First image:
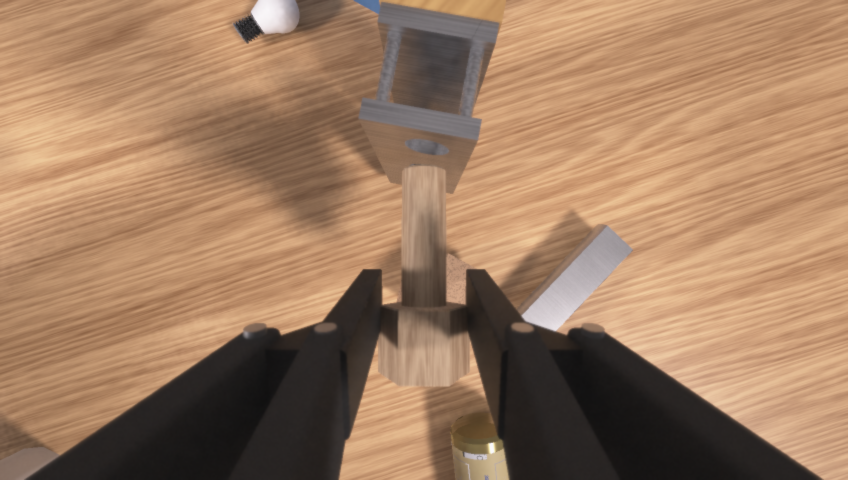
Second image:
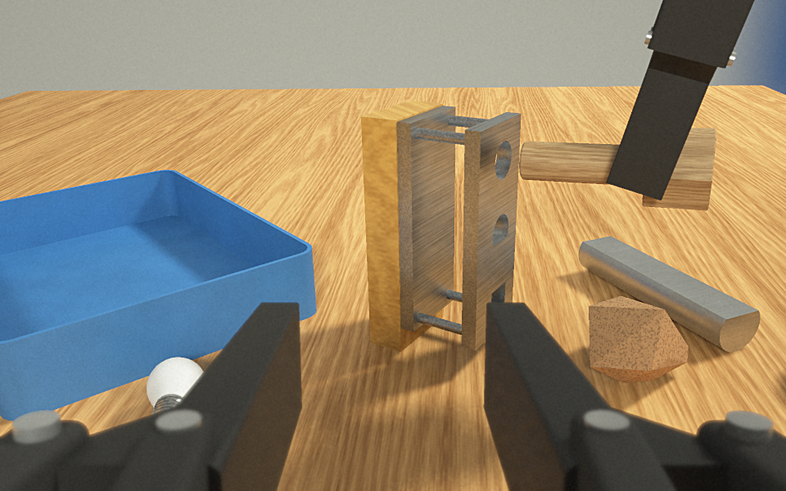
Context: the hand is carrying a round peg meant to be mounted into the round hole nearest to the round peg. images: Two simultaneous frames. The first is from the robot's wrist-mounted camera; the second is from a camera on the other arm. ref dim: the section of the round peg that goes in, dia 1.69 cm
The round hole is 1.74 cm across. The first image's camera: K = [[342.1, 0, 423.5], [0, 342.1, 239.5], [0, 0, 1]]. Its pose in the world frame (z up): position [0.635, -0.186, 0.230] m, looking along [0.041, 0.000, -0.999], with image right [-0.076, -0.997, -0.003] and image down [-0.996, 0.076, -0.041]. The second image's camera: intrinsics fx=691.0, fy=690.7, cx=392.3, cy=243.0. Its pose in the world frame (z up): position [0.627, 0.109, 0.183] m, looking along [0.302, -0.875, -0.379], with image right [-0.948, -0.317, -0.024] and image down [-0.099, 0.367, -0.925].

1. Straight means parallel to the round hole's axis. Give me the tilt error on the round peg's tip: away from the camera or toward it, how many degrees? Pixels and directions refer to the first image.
Away from the camera, 3°
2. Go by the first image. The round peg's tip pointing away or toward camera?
away
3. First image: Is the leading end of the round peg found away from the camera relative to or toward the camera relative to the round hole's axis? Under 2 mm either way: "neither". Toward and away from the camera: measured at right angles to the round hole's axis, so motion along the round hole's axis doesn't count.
neither
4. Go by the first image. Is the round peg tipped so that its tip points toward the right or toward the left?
Its tip points toward the left.
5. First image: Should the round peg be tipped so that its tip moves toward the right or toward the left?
Its tip should move toward the right.
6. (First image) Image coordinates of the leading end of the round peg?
(423, 170)
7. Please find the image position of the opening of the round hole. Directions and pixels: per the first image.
(426, 147)
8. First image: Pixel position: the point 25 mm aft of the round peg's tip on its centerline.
(423, 235)
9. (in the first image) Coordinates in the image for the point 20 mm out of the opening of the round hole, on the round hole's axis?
(417, 197)
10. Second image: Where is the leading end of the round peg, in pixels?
(523, 160)
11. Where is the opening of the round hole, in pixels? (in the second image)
(503, 160)
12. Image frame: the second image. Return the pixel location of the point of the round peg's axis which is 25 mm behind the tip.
(581, 163)
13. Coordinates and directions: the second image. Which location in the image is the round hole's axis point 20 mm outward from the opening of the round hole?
(546, 166)
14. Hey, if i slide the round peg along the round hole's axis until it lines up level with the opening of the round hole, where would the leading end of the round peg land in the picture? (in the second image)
(504, 157)
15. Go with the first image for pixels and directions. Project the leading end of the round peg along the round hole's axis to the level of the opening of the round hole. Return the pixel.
(428, 146)
